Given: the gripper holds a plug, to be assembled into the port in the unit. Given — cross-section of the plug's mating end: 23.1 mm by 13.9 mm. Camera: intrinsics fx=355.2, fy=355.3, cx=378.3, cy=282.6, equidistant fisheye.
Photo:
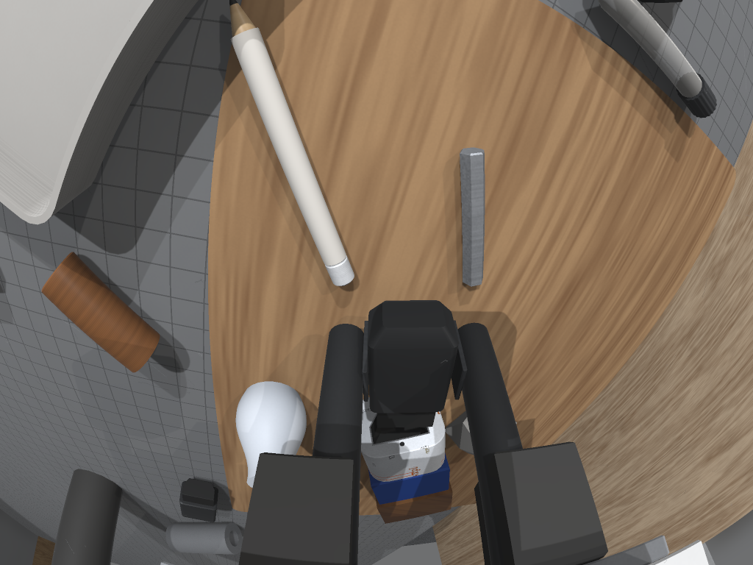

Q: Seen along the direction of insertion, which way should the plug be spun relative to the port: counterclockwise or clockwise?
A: It should be spun counterclockwise.
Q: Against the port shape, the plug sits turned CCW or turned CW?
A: CW
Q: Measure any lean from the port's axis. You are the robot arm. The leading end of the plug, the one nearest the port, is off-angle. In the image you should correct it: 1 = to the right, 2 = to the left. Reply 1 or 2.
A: 1
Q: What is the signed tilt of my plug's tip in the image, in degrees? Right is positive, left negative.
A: -8°
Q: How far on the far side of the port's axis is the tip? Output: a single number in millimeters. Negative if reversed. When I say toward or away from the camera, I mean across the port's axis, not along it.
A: +1.8
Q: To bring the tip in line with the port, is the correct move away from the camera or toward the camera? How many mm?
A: toward, 1.8 mm
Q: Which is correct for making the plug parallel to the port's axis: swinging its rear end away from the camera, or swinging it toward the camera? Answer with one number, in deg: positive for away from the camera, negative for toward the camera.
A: 0
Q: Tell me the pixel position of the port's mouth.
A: (397, 424)
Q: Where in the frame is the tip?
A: (404, 414)
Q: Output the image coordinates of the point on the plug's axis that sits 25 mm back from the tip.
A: (407, 377)
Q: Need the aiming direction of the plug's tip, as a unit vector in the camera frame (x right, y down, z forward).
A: [0.00, 0.81, 0.58]
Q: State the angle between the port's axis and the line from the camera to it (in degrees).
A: 31°
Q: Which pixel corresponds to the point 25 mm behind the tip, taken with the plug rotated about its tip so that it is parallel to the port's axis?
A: (398, 379)
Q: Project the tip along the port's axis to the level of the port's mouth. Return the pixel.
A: (405, 419)
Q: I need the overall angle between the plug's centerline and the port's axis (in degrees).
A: 8°
